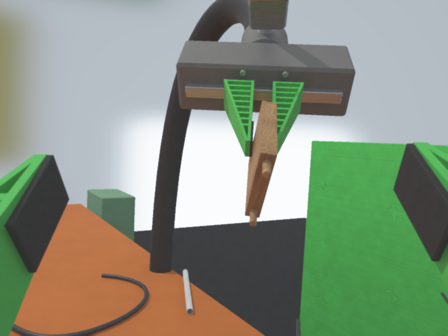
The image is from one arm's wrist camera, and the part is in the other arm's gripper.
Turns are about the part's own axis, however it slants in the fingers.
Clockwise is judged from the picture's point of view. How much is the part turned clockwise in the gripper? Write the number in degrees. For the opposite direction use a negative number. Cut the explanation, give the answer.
8
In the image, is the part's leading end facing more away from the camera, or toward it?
toward
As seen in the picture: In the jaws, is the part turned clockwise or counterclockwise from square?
clockwise
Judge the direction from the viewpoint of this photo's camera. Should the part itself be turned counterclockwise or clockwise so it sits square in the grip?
counterclockwise
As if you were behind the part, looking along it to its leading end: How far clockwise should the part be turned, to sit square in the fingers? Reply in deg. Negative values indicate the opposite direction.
8
